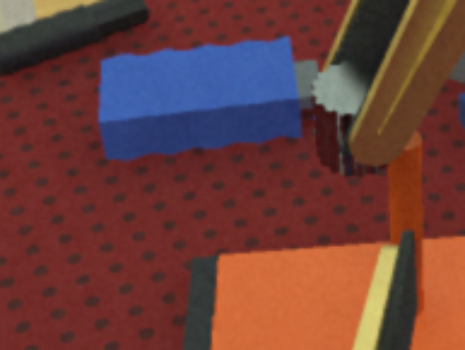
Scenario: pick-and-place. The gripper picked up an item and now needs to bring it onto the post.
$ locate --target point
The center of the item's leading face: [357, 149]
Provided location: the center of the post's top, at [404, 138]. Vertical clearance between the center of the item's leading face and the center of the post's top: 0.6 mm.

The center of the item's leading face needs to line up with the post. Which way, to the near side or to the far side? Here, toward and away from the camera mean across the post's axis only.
far side
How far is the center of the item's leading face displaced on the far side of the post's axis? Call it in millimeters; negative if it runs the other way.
-3
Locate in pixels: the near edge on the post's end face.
[404, 150]
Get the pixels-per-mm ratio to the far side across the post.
3.0
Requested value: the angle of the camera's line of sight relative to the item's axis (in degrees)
46
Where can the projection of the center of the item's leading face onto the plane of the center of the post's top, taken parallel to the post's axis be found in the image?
[358, 151]
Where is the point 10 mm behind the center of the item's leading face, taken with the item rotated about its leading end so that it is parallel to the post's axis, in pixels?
[356, 113]
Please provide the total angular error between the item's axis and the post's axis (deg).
3
